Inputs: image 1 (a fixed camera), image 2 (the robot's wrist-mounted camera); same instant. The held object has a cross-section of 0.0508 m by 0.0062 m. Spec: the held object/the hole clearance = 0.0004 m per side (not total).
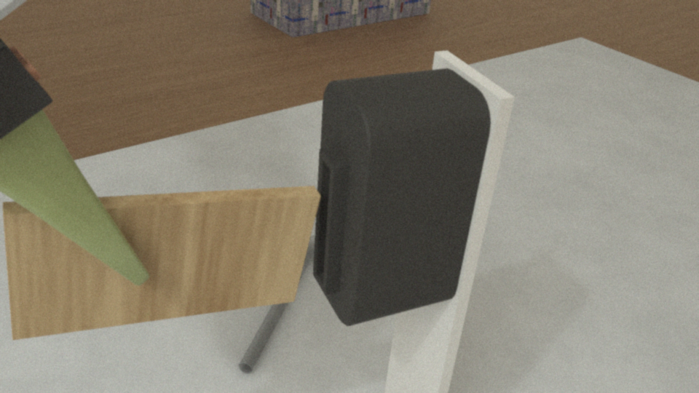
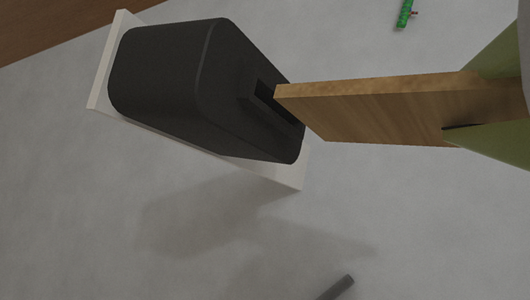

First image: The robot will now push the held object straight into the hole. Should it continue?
No. Tilt the held object's back end 6° toward the bottom of the picture and 5° further from the camera, pivoting on its tip. Roll it 4° anticlockwise, as seen from its back end. Shift the held object 6 mm toward the top of the picture and 5 mm nearer to the camera. Then slide it straight in.

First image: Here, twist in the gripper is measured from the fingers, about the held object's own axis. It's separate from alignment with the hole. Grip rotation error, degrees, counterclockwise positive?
-19°

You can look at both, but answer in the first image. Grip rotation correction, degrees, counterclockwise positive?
+19°
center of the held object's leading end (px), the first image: (304, 246)
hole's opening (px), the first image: (322, 225)
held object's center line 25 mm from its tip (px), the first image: (239, 252)
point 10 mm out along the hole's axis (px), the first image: (296, 230)
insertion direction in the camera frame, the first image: [0.91, -0.17, 0.37]
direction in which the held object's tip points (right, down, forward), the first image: [0.89, -0.06, 0.45]
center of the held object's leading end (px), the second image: (303, 116)
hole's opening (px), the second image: (283, 109)
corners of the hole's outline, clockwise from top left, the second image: (258, 77), (304, 120), (302, 132), (254, 94)
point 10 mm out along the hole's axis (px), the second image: (303, 110)
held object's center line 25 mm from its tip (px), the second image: (354, 116)
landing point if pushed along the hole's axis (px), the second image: (290, 115)
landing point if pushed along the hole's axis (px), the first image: (321, 242)

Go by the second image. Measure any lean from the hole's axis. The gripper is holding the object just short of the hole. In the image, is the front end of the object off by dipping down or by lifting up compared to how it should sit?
down

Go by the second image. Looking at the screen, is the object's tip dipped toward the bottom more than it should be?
Yes
